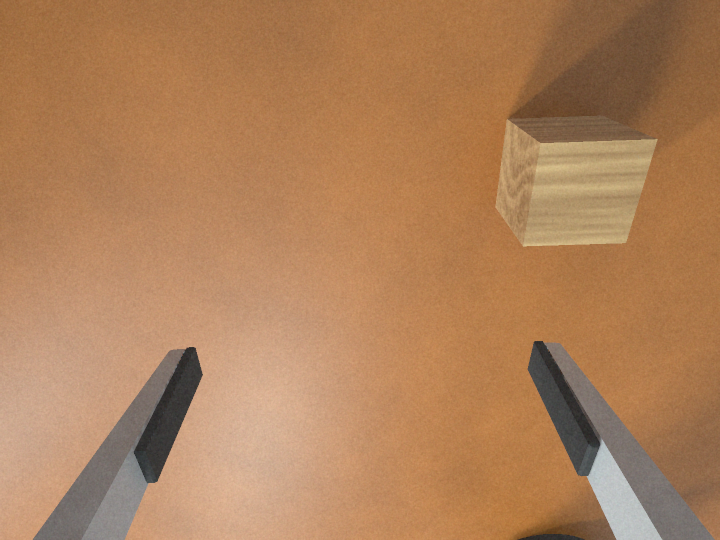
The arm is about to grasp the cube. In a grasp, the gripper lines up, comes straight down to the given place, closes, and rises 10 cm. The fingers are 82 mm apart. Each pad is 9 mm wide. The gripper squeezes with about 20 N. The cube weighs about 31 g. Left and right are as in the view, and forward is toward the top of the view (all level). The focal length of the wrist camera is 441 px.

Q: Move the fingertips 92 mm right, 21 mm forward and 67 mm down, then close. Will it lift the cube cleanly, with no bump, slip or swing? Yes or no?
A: Yes

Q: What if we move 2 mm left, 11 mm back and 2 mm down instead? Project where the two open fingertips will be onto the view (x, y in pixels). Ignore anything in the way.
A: [202, 385] and [512, 380]

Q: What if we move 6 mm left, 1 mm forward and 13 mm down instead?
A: [190, 323] and [490, 317]
